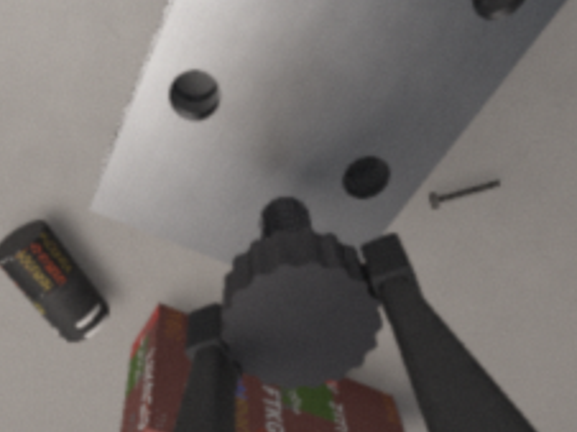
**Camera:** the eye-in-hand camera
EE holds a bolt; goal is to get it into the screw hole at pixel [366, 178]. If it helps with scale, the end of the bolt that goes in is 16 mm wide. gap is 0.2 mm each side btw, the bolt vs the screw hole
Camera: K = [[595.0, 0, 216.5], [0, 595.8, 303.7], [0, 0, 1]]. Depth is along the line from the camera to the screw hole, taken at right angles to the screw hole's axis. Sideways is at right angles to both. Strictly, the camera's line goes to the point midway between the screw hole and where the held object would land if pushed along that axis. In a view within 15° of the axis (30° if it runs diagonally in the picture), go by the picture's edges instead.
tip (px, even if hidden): (284, 218)
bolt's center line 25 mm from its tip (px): (290, 260)
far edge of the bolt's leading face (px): (291, 236)
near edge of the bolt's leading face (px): (276, 198)
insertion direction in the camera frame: [-0.02, -0.64, 0.77]
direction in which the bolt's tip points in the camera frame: [0.02, -0.59, 0.81]
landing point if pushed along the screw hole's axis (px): (277, 184)
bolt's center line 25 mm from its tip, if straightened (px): (293, 264)
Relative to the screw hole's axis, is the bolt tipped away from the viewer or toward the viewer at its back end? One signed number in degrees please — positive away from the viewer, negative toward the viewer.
-4.1
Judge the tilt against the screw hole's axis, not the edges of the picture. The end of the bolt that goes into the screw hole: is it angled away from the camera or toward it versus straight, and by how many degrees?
Away from the camera, 4.1°
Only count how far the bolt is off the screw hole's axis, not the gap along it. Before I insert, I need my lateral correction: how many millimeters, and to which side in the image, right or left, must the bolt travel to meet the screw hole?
29 mm, right
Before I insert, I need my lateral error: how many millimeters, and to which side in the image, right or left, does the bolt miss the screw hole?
29 mm, left
